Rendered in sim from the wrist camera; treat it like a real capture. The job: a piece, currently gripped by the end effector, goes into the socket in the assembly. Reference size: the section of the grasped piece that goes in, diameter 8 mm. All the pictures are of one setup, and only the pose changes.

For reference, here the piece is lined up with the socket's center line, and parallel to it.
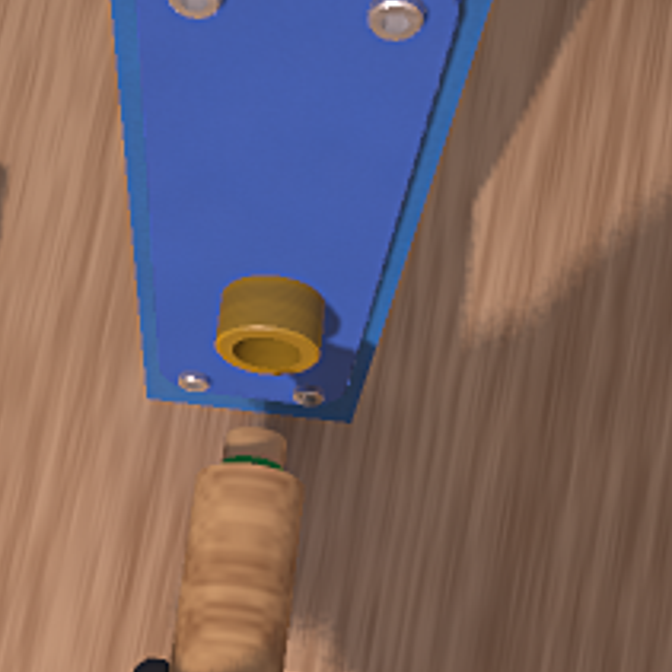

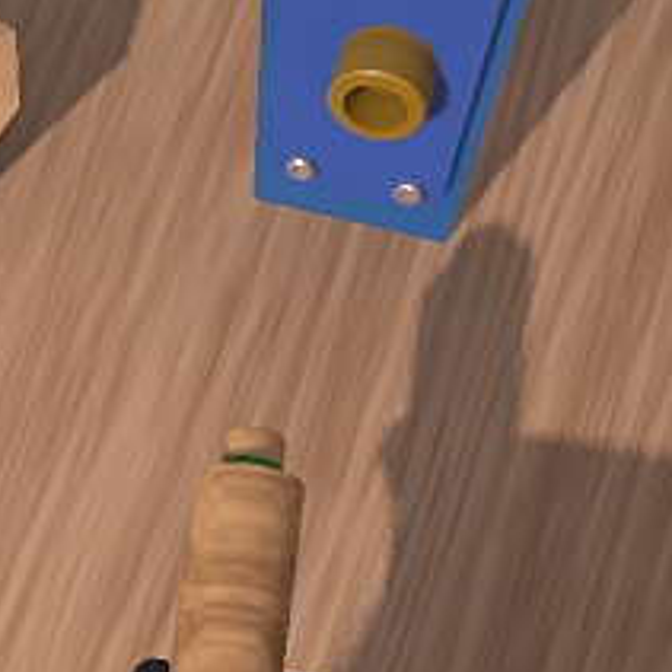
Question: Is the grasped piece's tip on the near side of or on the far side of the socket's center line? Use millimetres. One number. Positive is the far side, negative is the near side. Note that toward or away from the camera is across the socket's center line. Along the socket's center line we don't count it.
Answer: -2.3
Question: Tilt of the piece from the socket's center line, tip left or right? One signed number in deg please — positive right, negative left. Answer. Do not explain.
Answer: -8

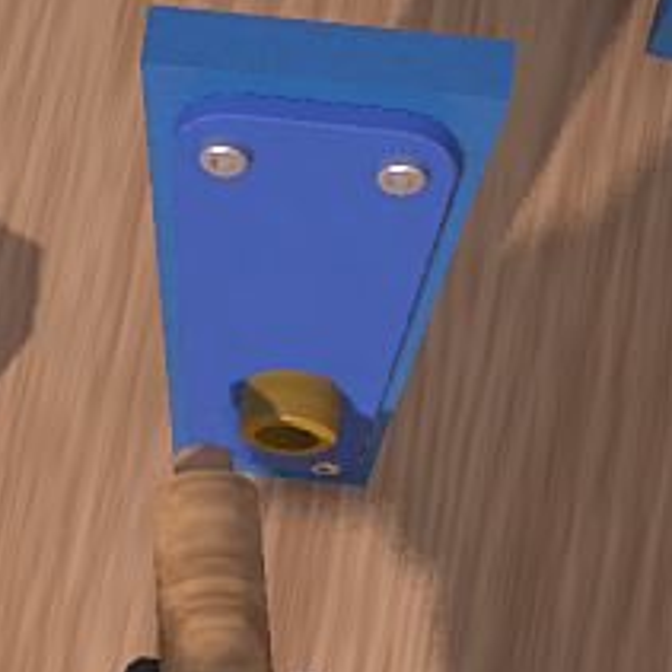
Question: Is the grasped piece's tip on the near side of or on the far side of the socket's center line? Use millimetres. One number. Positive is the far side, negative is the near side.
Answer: -7.7
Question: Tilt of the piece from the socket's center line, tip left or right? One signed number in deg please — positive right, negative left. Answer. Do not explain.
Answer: -10

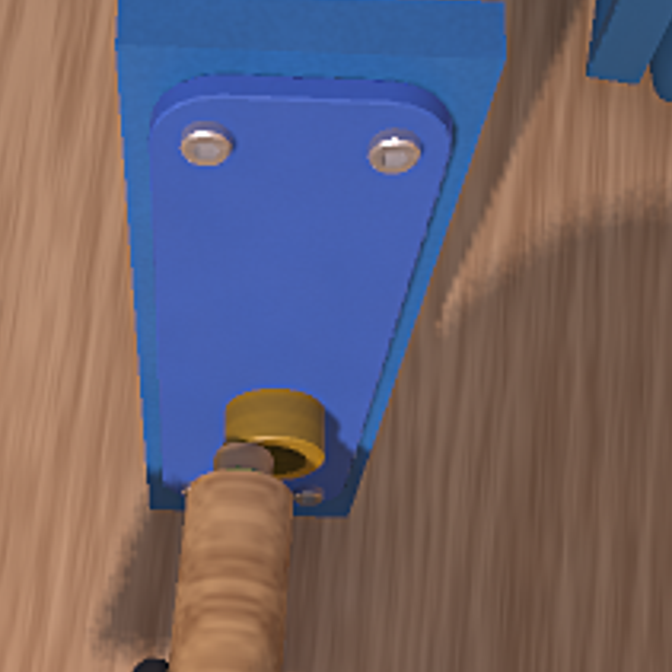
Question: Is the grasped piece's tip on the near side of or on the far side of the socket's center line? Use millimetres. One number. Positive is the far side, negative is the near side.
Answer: -2.2
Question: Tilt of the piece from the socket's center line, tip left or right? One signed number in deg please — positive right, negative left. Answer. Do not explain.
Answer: +2

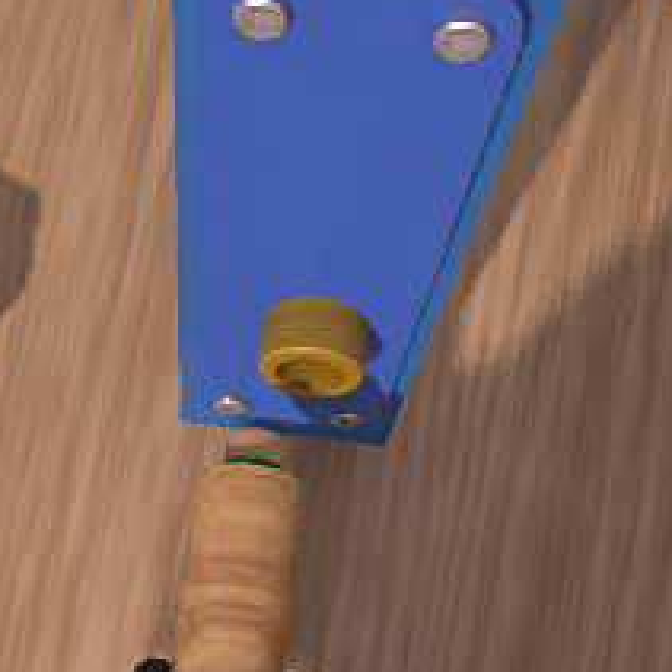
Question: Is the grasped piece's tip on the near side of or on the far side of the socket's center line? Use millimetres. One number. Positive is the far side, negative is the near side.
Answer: +0.4
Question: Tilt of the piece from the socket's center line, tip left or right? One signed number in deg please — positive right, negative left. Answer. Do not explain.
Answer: 0

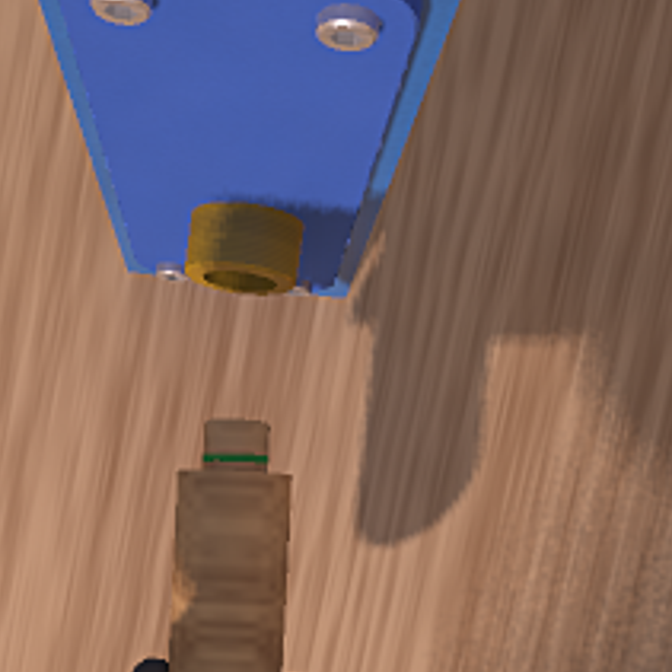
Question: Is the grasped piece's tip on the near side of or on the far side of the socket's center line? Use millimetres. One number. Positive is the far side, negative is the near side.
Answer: -2.3
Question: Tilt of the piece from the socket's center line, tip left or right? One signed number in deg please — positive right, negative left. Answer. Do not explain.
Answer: -5

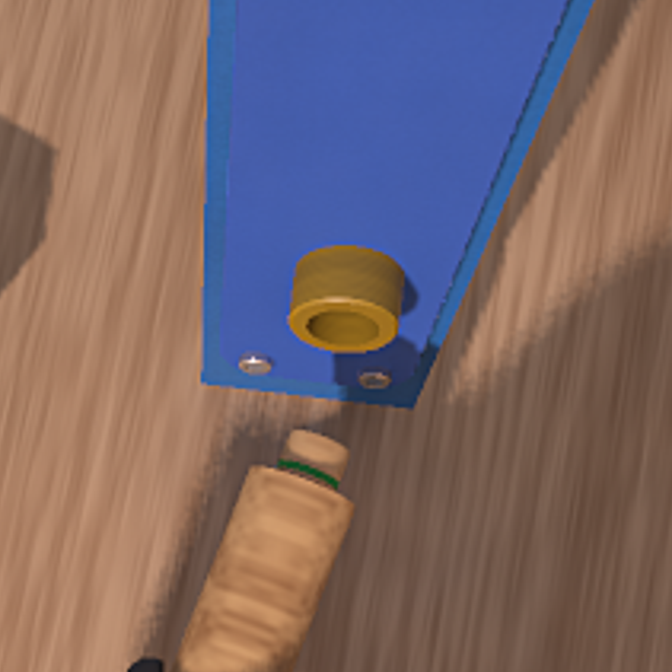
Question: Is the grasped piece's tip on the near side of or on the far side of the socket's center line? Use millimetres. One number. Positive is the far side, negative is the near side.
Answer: +1.7
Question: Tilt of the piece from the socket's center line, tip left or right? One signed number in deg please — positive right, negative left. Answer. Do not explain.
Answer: +15

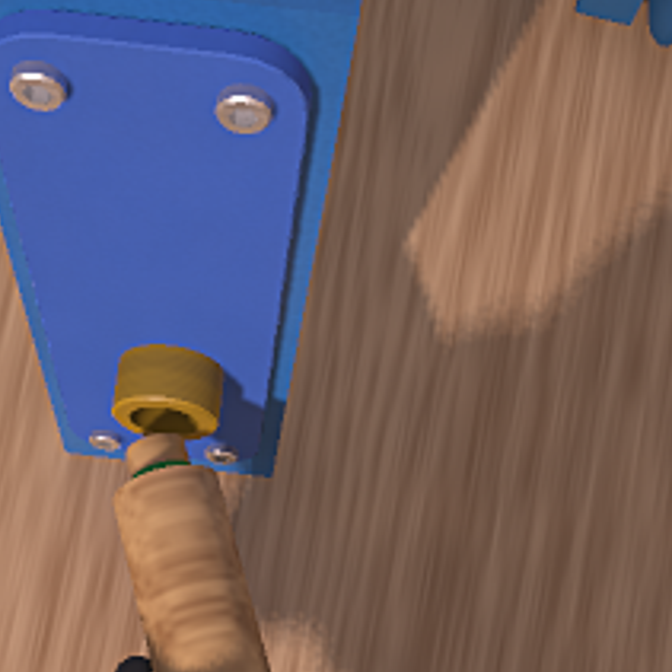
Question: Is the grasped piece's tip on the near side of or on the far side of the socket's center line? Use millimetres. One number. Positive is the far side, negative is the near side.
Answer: +3.7
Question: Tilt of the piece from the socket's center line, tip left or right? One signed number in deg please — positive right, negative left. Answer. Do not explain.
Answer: -21
